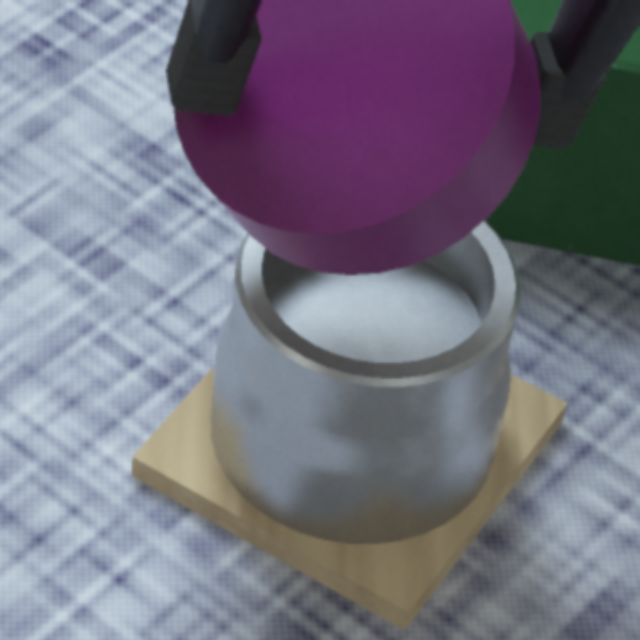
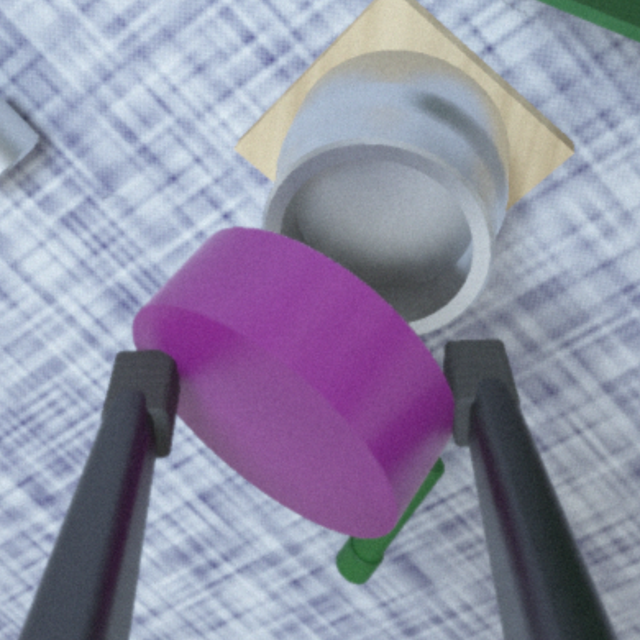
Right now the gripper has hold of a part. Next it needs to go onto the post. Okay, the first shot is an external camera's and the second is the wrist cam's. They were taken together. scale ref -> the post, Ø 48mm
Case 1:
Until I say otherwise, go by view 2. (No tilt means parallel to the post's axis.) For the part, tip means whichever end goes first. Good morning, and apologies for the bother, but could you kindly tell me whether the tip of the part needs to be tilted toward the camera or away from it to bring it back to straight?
Away
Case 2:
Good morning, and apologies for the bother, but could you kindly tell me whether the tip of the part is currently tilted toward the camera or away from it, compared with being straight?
Toward
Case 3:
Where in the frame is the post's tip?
(375, 245)
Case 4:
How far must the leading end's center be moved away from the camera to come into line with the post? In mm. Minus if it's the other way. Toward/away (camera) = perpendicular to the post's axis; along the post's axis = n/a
1
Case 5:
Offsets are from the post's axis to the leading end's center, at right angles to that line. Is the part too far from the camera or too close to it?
Too close to the camera, by 1 mm.
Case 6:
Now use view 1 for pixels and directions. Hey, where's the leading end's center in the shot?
(371, 116)
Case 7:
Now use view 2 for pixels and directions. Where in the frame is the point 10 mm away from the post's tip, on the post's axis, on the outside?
(368, 273)
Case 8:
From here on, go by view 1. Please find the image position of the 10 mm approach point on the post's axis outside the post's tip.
(384, 233)
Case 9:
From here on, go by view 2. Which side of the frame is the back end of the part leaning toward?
Left
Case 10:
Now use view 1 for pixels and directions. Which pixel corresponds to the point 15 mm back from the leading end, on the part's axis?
(344, 76)
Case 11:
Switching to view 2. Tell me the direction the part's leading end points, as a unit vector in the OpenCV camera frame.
[0.55, -0.59, 0.59]
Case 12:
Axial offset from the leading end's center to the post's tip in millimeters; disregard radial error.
35 mm
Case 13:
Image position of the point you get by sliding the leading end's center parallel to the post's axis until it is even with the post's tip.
(353, 234)
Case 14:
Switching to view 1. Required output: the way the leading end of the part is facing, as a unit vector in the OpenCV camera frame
[0.39, 0.28, 0.88]
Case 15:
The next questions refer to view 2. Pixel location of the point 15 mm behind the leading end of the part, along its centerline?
(269, 409)
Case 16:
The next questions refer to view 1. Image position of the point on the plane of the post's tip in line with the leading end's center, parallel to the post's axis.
(349, 267)
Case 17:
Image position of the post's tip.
(377, 274)
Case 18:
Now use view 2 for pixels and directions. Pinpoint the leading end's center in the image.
(322, 342)
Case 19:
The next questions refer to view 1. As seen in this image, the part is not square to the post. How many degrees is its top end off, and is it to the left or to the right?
19 degrees, to the left
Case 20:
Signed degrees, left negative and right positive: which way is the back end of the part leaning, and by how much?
-19°
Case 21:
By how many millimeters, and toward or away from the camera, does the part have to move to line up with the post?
1 mm toward the camera.
